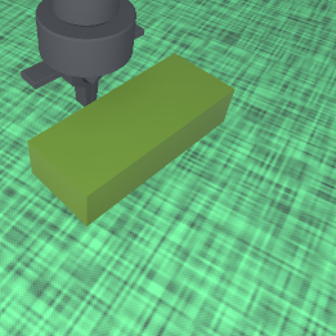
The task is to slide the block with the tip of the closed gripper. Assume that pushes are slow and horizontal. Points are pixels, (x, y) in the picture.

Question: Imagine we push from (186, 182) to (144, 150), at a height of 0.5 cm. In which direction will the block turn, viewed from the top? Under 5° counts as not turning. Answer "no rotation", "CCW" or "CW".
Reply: no rotation
